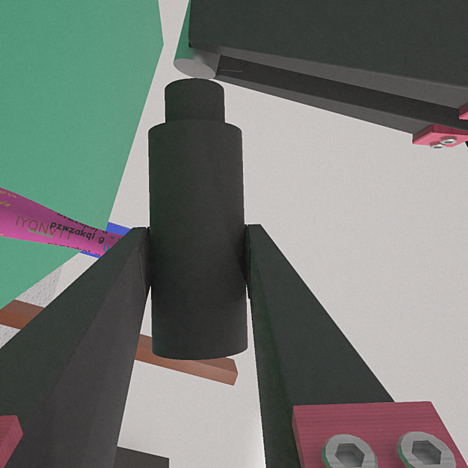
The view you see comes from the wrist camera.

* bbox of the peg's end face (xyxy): [173, 58, 215, 79]
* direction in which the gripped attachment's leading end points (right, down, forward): [-0.03, -1.00, 0.04]
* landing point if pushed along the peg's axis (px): [199, 70]
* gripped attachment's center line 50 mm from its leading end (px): [197, 237]
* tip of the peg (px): [194, 69]
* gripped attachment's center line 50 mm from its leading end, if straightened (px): [158, 233]
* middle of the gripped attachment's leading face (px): [194, 89]

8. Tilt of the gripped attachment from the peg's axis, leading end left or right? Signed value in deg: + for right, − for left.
-15

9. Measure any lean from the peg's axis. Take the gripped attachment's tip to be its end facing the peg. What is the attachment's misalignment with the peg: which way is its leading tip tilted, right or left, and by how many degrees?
Left, 15 degrees

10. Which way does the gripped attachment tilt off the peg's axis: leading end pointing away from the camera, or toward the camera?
away
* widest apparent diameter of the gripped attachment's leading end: 60 px
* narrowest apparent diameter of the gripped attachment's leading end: 23 px
